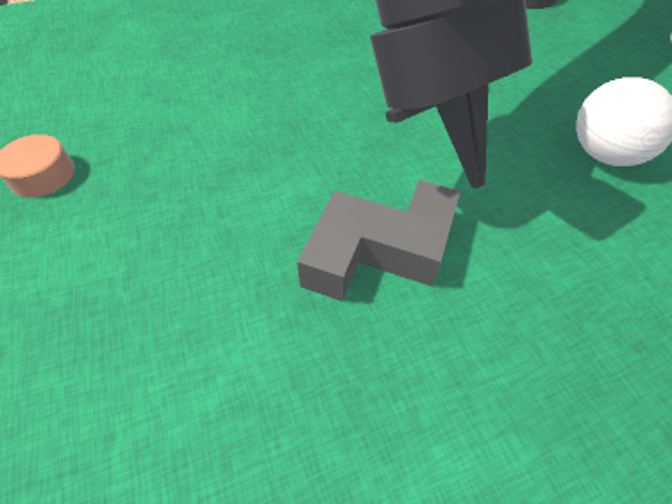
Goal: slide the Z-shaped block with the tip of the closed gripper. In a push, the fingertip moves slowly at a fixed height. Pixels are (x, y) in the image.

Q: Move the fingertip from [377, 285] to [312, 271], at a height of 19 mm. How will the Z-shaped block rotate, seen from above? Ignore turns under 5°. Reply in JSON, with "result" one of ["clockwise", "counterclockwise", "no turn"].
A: {"result": "clockwise"}
